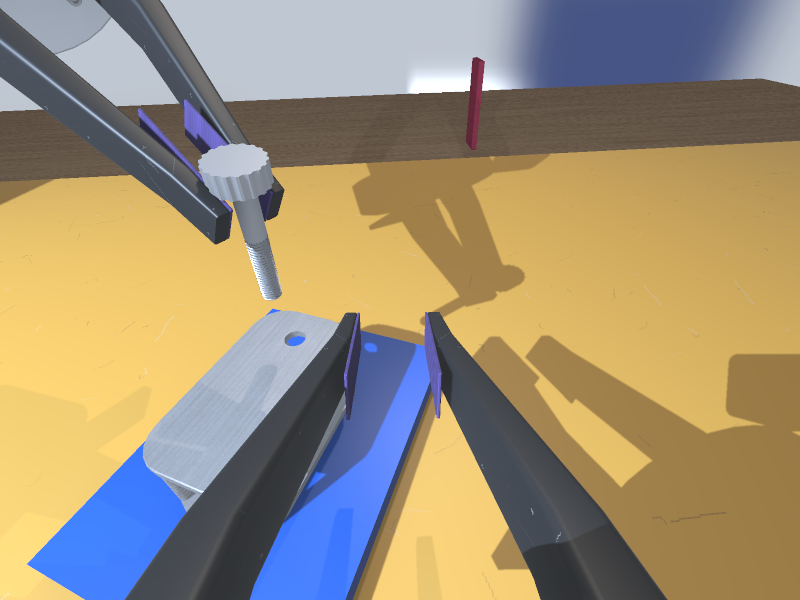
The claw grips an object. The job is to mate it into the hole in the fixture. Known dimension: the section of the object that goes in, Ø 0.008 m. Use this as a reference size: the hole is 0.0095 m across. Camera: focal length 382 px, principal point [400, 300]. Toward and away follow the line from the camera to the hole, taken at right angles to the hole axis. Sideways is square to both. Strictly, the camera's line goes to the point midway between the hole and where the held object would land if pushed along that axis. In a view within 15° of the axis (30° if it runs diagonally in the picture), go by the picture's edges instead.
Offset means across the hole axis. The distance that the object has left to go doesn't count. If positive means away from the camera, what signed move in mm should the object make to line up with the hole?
+1.0 mm

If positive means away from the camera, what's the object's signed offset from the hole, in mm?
-1.0 mm

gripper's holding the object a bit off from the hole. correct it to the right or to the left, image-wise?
to the right

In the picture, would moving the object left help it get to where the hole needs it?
No

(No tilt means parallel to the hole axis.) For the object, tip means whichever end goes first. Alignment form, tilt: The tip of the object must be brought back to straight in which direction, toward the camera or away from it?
The tip must be brought back 11° toward the camera.

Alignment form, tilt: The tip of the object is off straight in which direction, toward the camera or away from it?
The tip is off straight by 11° away from the camera.

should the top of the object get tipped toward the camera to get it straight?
no
